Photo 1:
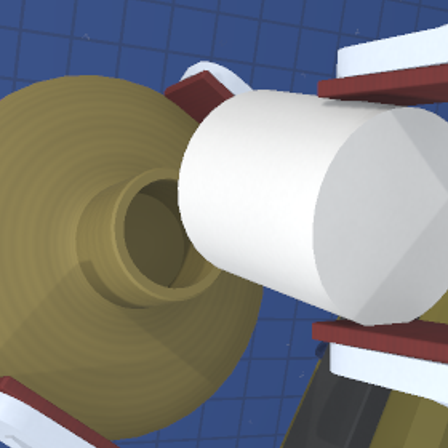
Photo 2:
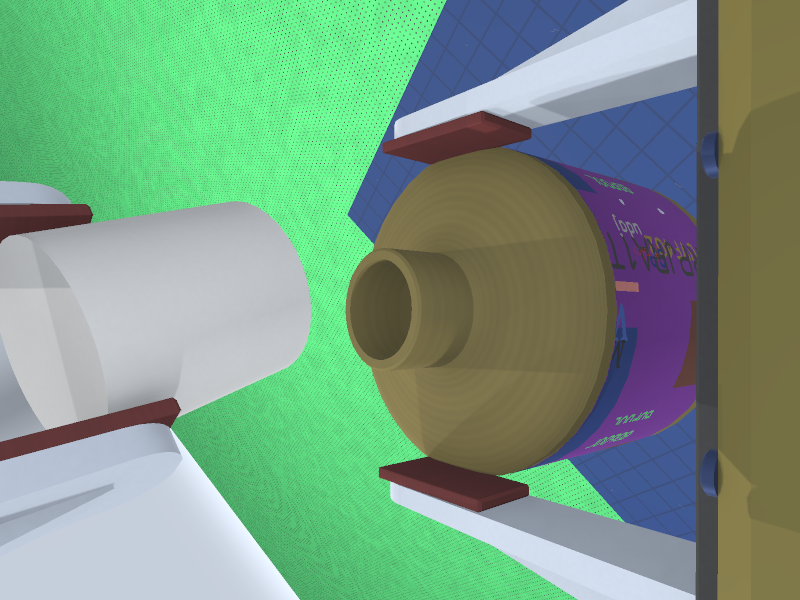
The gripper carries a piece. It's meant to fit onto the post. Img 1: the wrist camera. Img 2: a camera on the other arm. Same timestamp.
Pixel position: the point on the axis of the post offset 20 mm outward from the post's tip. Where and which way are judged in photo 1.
(240, 212)
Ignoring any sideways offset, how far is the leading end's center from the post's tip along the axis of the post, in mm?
25 mm
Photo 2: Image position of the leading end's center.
(250, 288)
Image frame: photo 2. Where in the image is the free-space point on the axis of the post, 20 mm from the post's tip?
(283, 308)
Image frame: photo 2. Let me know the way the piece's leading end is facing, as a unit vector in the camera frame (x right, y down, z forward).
[0.60, -0.25, 0.76]
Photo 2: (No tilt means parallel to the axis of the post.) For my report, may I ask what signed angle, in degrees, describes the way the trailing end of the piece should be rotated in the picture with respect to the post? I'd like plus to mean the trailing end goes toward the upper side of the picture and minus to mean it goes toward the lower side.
+15.7°
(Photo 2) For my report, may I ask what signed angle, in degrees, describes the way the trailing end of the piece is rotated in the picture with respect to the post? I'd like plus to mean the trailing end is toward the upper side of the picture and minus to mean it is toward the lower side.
-15.7°
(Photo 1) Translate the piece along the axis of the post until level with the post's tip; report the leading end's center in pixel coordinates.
(175, 211)
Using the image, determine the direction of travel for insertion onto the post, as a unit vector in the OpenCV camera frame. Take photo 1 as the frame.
[-0.66, 0.20, 0.72]
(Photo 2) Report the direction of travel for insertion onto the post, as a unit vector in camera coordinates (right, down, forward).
[0.77, 0.02, 0.64]
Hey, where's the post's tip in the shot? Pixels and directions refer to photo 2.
(378, 309)
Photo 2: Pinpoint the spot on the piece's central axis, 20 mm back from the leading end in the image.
(134, 323)
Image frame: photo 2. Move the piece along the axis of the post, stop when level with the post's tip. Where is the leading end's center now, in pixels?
(373, 292)
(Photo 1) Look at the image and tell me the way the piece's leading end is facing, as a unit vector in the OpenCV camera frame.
[-0.66, -0.14, 0.74]
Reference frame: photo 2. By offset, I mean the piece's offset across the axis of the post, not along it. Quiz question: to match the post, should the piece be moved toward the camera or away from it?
Toward it
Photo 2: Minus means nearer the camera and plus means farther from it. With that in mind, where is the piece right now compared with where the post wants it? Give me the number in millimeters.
+2 mm
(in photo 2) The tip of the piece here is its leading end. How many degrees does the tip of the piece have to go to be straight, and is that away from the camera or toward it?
12.2°, toward the camera
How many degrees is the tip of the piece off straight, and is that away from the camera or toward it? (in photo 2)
12.2°, away from the camera
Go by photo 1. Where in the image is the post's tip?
(174, 232)
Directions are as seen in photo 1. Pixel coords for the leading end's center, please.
(259, 182)
